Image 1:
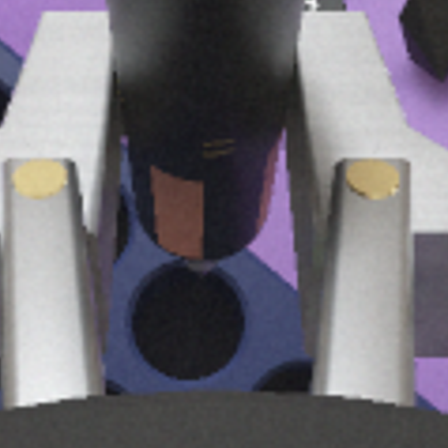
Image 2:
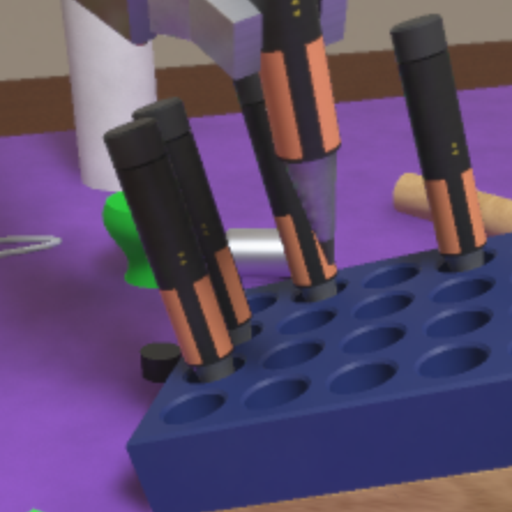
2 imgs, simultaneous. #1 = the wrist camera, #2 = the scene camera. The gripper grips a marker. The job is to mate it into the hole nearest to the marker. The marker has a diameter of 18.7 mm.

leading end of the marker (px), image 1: [201, 270]
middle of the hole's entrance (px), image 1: [188, 322]
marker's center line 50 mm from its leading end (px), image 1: [203, 156]
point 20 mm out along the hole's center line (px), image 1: [188, 312]
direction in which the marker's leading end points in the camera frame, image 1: [0.00, 0.42, 0.91]
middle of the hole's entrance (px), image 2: [361, 375]
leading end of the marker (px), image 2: [330, 263]
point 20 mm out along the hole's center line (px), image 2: [345, 319]
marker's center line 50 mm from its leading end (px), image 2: [299, 98]
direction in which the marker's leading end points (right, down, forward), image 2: [0.18, 0.77, 0.61]
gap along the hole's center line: 40.5 mm
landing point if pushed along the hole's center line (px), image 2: [363, 381]
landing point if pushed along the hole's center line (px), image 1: [199, 297]
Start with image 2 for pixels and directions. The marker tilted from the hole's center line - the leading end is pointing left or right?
left
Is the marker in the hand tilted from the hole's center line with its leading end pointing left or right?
left
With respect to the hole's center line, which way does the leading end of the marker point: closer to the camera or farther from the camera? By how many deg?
farther, 8.2°
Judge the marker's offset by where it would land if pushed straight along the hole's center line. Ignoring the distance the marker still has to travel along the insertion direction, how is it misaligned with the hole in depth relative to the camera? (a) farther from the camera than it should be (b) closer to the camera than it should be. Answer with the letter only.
b
